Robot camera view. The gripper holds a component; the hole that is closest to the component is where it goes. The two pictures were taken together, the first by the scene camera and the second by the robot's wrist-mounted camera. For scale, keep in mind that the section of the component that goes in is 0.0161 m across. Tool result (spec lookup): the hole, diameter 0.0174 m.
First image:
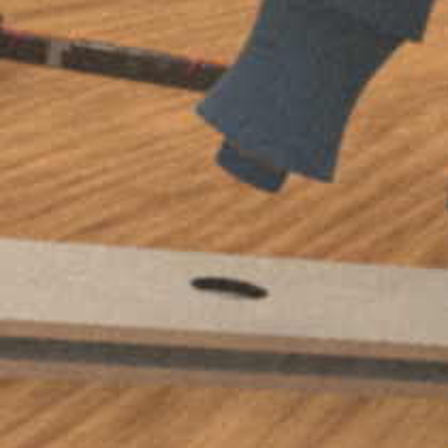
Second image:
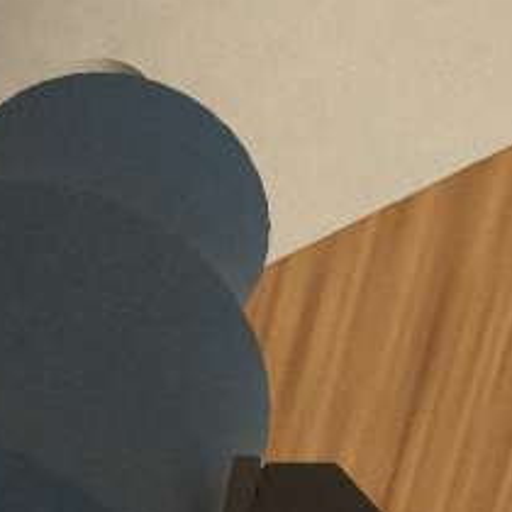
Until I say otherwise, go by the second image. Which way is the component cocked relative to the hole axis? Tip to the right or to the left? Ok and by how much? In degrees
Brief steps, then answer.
Tip at [122, 194]
50 mm back along its center line: [6, 450]
If it were straight, that would be at [224, 423]
The difference has a component of 211.2 px to the left
At about 13.24 px/mm, that's 211.2 / 13.24 = 16.0 mm
Its rear end leans asin(16.0 / 50) = 19° that way, so its tip points to the right
So: right, 19 degrees
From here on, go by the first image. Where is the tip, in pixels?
[246, 176]
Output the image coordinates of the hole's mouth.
[229, 288]
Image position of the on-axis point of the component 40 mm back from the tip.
[331, 14]
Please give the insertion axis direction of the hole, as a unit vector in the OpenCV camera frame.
[-0.13, 0.99, 0.07]
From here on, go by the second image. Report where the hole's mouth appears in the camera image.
[94, 122]
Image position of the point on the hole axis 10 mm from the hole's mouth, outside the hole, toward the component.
[106, 149]
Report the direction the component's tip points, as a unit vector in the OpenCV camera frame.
[0.00, -0.29, 0.96]
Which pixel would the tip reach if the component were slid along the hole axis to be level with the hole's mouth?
[90, 122]
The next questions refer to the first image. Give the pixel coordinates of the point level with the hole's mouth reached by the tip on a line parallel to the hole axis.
[231, 288]
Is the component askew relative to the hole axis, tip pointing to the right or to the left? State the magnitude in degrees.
left, 19 degrees
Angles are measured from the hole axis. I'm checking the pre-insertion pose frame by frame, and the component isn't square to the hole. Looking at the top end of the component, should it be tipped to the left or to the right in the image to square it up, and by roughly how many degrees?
To the left, about 19°
